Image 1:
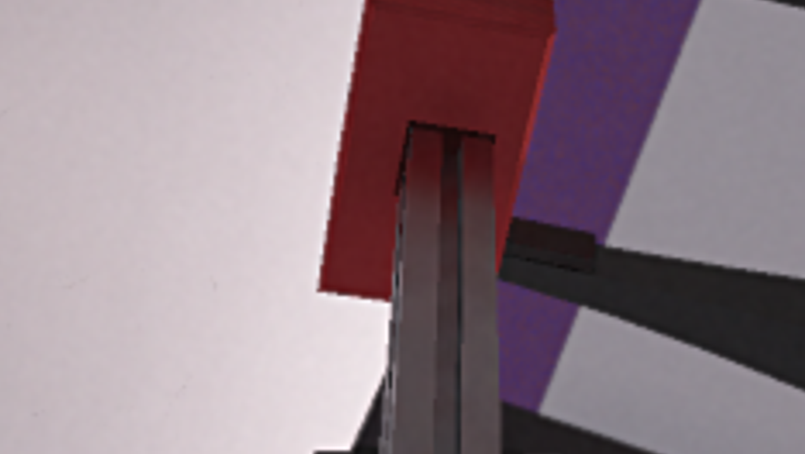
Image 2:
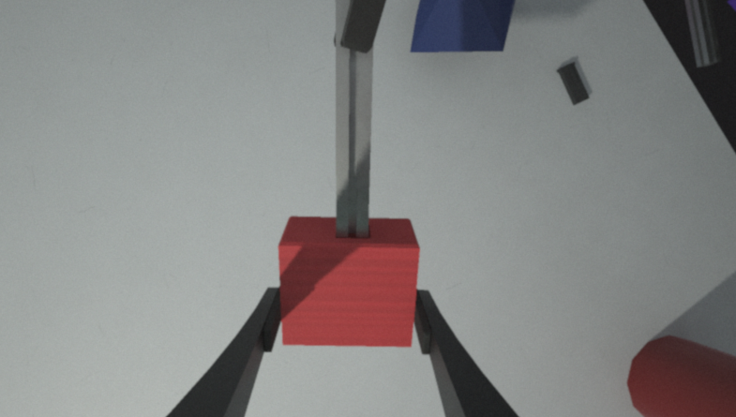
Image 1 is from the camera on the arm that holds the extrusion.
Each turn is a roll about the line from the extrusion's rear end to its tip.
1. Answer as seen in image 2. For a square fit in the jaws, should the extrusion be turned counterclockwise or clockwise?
counterclockwise
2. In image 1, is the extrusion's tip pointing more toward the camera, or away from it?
away
